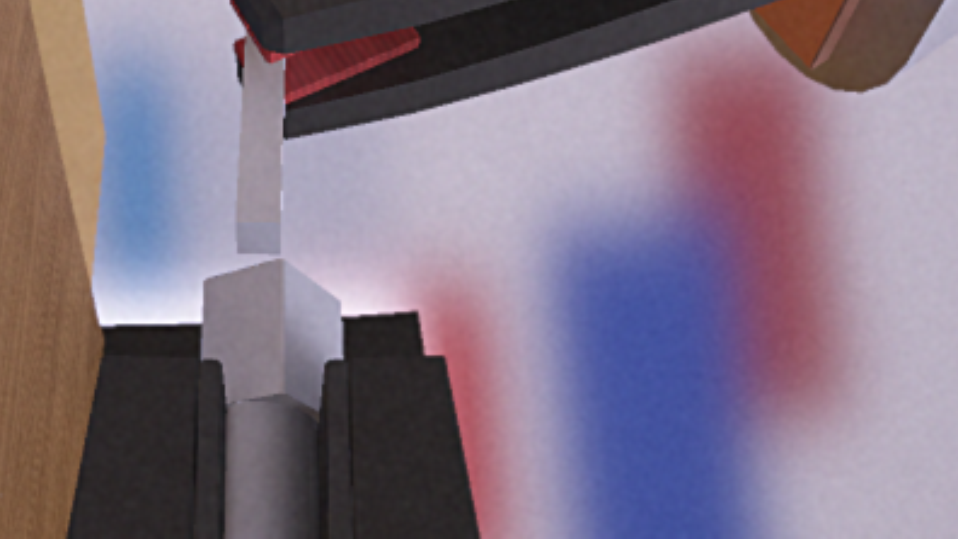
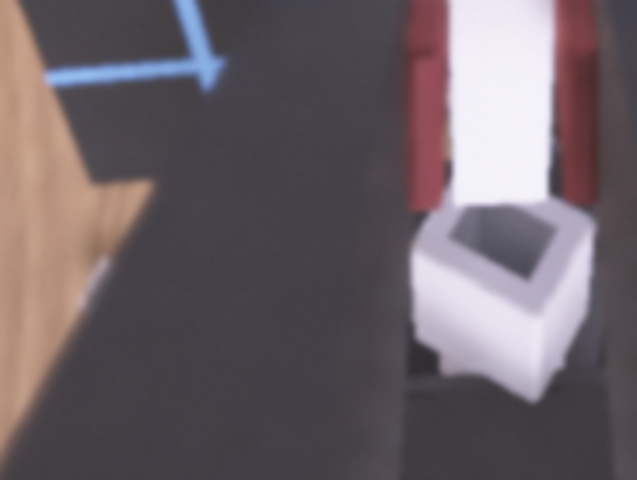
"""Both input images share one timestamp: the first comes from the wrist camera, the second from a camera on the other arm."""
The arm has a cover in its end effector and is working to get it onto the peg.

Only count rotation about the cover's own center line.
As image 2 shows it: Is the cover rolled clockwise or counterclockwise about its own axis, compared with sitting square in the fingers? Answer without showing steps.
Clockwise
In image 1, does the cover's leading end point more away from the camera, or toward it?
Away
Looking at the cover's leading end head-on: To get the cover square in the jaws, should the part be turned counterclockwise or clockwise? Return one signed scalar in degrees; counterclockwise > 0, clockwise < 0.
32
